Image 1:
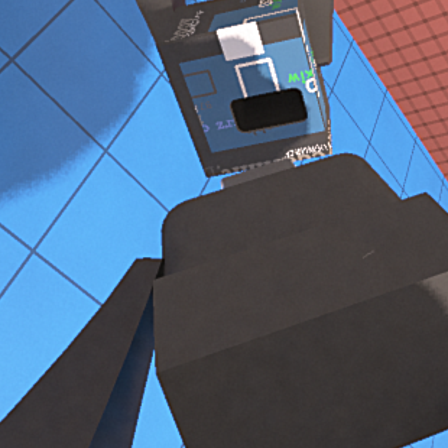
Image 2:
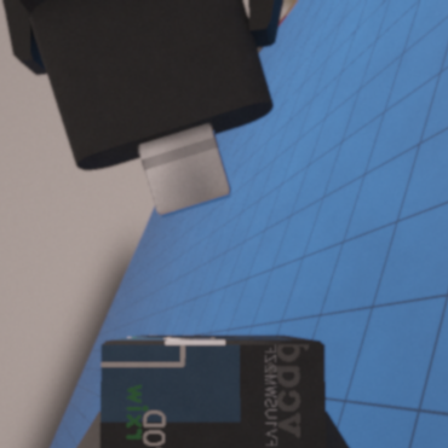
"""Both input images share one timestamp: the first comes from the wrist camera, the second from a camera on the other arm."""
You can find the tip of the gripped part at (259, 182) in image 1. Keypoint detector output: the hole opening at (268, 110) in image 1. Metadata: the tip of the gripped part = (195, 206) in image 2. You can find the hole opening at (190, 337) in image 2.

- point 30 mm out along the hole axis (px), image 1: (260, 178)
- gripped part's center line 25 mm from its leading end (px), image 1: (283, 237)
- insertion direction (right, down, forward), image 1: [0.01, -0.51, 0.86]
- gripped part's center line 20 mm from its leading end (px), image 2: (168, 114)
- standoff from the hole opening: 28 mm
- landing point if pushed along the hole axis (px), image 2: (195, 336)
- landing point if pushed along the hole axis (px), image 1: (267, 119)

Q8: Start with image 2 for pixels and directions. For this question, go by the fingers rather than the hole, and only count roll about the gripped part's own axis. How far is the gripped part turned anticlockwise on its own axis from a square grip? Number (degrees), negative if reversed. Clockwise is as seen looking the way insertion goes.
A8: 13

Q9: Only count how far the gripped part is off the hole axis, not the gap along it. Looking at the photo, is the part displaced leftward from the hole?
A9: No

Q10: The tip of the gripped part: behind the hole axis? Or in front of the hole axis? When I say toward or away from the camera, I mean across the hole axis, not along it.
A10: behind

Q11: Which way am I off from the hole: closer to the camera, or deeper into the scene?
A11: Deeper into the scene.

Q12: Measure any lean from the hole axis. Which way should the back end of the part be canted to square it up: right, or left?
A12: It should be canted right.

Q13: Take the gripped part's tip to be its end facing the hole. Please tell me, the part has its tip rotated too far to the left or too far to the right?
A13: Too far to the right.

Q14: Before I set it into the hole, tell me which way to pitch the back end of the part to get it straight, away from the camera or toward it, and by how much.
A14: Away from the camera by 7°

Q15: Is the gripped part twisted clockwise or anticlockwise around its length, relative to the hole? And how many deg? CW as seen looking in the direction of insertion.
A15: 2 degrees clockwise
